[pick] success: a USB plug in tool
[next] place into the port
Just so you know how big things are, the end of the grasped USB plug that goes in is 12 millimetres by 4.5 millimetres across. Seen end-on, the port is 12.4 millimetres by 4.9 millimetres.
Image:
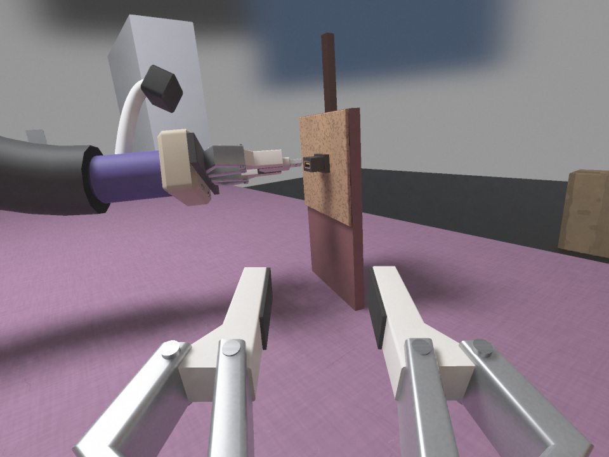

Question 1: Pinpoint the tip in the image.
(301, 162)
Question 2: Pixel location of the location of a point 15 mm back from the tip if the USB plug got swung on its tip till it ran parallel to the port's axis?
(286, 164)
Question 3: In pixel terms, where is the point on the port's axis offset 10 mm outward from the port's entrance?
(297, 165)
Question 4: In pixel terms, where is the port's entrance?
(307, 164)
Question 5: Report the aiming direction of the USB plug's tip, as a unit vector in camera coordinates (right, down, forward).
[0.98, -0.12, 0.13]
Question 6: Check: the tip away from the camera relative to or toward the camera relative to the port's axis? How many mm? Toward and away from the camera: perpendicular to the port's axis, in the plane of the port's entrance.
Can't tell exactly from this view: probably between 4.0 mm away and 15.0 mm away. I'd look again from closer, or from another side.
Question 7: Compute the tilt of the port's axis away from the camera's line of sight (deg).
68.9°
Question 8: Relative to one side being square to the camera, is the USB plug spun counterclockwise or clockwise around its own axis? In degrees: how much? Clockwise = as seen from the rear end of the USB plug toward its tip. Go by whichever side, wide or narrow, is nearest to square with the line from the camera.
Can't tell exactly from this view: somewhere between 11.0° counterclockwise and 49.0° counterclockwise. A closer look or another angle would help.
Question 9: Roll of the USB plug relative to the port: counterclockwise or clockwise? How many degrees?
Unclear from this view: probably between 4.0° clockwise and 34.0° counterclockwise. I'd look again from closer, or from another side.
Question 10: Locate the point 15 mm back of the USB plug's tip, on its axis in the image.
(286, 164)
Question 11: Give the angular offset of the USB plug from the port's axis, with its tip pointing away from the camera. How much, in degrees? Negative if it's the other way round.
-11.8
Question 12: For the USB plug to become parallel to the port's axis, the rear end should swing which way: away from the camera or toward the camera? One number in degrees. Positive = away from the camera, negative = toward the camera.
-11.8
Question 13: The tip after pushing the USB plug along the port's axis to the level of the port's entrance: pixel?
(304, 162)
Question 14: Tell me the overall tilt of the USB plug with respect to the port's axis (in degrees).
11.8°
